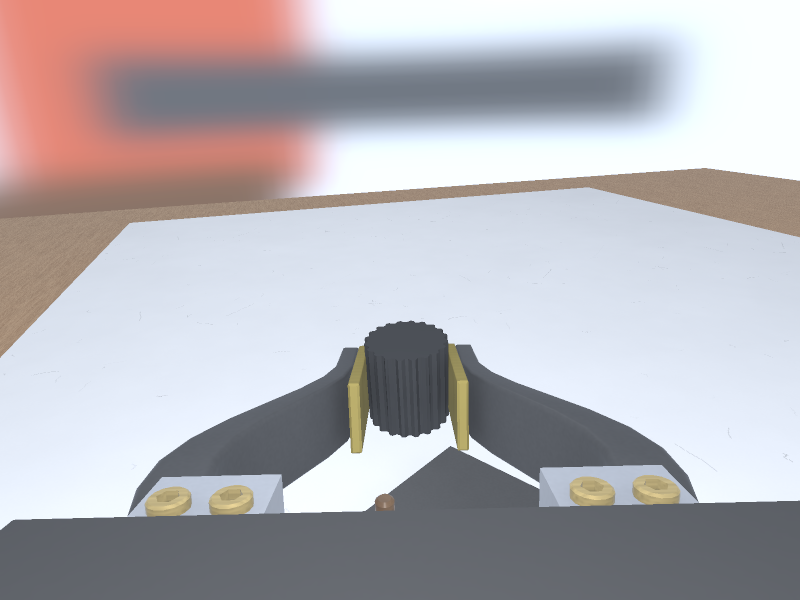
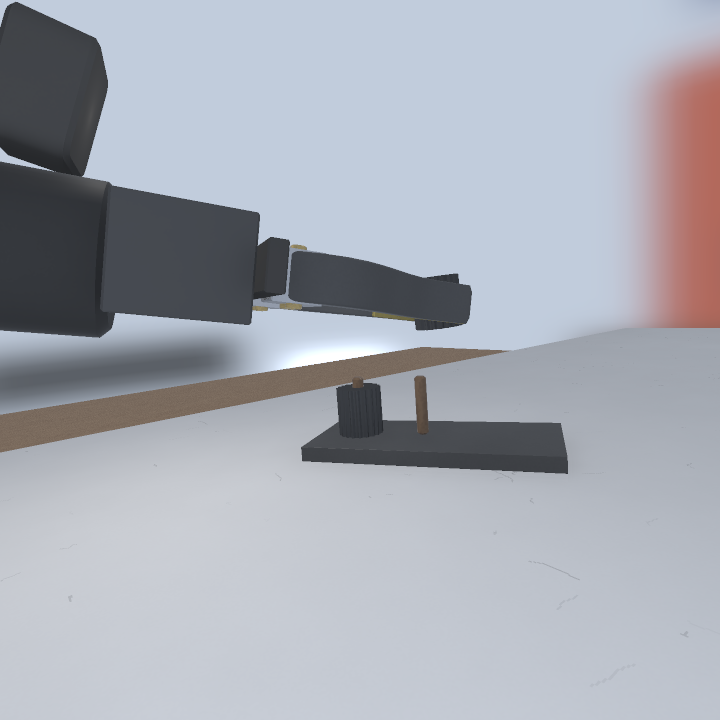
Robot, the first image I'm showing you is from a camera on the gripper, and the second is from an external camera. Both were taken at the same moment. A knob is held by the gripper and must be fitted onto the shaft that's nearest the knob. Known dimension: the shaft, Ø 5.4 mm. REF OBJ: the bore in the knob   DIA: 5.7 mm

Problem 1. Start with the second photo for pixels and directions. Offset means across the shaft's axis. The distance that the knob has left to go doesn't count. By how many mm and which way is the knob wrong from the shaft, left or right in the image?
10.1 mm right
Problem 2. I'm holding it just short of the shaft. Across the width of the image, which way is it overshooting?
To the right.
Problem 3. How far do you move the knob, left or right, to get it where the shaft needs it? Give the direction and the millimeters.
10.1 mm left
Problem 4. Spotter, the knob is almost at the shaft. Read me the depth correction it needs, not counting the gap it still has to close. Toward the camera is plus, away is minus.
-2.6 mm
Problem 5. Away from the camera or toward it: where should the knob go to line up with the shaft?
Away from it
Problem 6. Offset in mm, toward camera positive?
2.6 mm
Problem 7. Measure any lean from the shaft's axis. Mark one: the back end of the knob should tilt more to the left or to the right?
right
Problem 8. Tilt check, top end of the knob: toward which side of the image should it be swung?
Right
